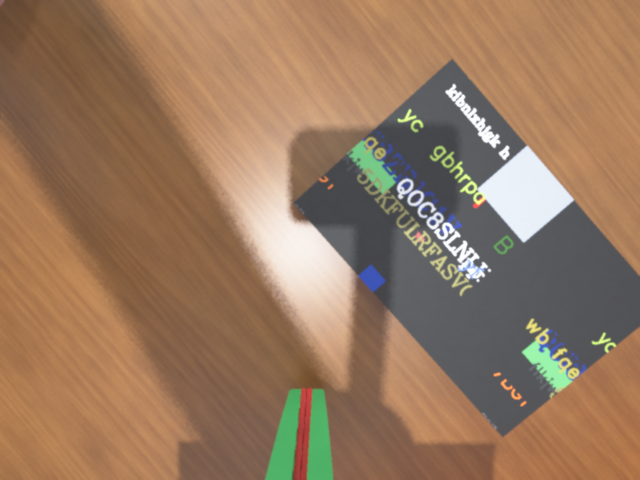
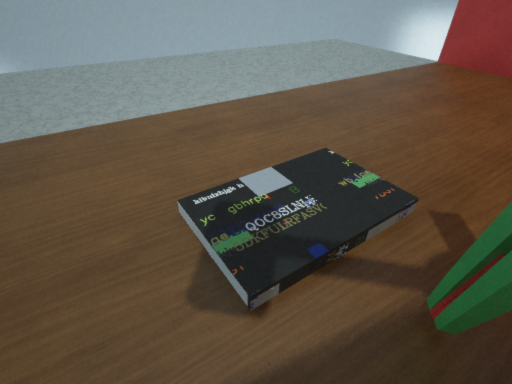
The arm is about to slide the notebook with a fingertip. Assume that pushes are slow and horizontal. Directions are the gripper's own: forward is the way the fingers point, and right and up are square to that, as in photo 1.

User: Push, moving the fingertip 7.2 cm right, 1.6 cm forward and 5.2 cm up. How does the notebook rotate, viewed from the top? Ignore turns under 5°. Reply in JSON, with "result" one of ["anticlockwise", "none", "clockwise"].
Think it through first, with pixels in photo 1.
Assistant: The push goes from [307, 393] to [479, 266].
In photo 1, it goes mostly right.
The center of mass is at [472, 252].
The push's line passes below the center of mass.
Pushing right, below the center of mass, turns it counterclockwise.
Answer: {"result": "anticlockwise"}
